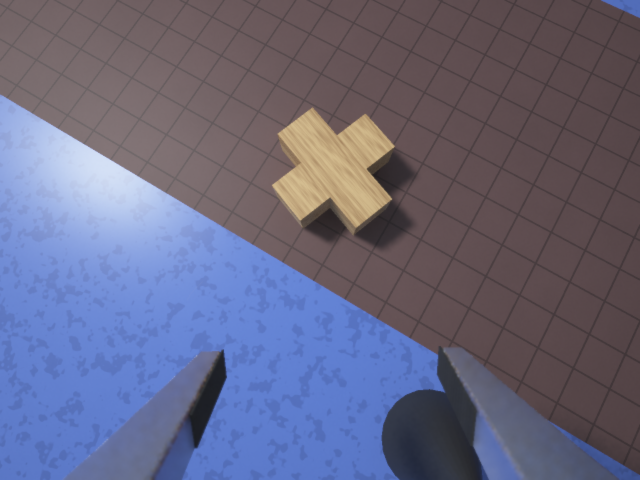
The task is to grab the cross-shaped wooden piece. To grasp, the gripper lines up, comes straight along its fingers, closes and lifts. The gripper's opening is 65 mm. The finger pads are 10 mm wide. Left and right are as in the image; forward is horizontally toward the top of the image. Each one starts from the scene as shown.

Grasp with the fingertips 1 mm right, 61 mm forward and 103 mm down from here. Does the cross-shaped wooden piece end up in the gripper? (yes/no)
no

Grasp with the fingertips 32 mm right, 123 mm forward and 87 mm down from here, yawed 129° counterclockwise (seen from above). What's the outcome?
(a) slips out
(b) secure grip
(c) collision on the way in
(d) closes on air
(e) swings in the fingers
d

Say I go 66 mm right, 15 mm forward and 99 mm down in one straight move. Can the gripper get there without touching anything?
Yes.

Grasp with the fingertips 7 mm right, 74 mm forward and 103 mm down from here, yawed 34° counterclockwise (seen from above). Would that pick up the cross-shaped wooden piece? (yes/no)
yes

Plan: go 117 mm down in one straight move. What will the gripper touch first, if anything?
The table

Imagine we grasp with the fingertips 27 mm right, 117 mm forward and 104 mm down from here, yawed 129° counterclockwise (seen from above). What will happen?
It's held firmly, and lifts cleanly.

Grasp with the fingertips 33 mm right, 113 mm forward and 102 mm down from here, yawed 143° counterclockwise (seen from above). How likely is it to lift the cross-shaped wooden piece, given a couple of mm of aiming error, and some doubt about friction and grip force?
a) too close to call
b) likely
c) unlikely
a

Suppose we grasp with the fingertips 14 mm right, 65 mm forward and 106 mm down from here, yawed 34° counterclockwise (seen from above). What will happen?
It's held firmly, and lifts cleanly.

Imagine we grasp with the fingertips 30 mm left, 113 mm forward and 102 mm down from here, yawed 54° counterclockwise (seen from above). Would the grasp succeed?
Yes.

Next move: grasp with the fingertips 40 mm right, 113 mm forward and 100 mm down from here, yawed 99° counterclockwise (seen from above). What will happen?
It slips out as the fingers close.

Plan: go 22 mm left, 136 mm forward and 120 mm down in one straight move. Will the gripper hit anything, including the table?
Yes

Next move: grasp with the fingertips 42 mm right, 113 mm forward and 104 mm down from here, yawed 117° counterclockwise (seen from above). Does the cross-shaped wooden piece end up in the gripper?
No.

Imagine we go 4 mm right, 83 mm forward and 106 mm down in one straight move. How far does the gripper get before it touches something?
About 115 mm

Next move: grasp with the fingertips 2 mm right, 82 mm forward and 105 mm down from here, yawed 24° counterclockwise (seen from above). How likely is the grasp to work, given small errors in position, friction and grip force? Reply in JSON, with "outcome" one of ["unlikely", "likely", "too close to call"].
{"outcome": "likely"}

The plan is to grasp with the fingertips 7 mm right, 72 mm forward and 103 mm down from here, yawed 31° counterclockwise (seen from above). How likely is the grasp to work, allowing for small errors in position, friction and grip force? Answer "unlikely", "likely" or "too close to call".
likely
